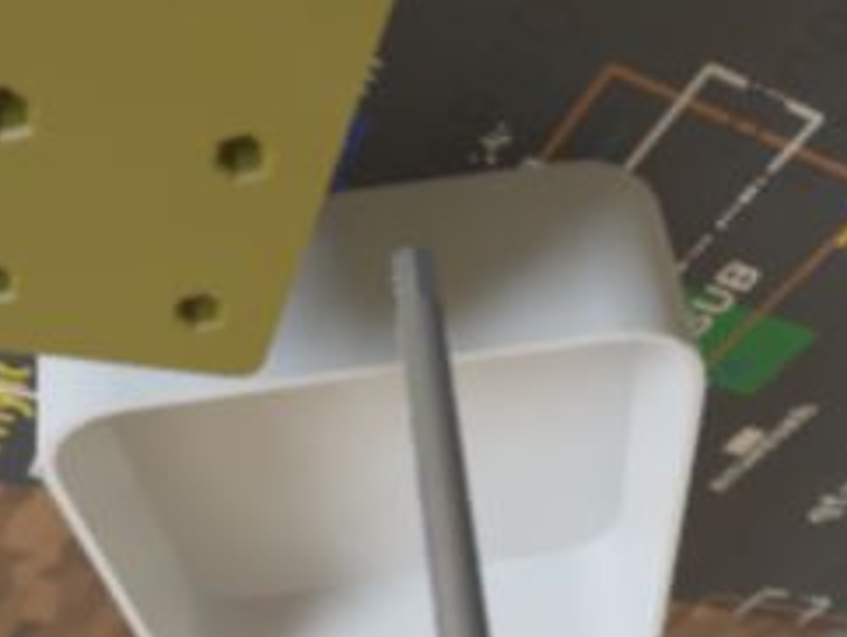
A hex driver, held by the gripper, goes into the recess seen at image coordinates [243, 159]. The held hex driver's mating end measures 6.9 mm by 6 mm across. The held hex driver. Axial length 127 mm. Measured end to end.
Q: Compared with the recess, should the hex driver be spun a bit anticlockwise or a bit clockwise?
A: clockwise
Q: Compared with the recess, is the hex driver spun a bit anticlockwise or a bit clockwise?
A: anticlockwise
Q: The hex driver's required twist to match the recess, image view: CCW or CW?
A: CW
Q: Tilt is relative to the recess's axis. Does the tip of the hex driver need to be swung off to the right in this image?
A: No.
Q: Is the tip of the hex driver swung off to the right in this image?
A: Yes.
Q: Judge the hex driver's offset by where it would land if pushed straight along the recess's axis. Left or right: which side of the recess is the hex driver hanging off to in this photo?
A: right
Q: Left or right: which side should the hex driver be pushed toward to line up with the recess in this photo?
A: left
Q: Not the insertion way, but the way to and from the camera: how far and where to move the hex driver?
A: 17.0 mm closer to the camera
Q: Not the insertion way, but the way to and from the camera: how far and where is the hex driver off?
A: 17.0 mm too far from the camera
